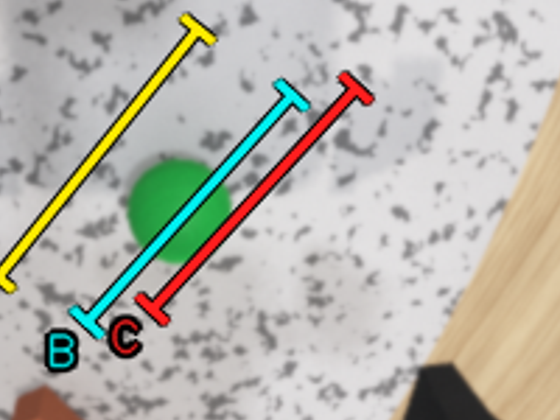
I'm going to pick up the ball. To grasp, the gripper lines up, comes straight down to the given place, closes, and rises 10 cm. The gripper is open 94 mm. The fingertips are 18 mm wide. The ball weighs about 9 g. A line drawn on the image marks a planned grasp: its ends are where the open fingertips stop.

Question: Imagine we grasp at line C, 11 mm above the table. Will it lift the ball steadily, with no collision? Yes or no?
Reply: No
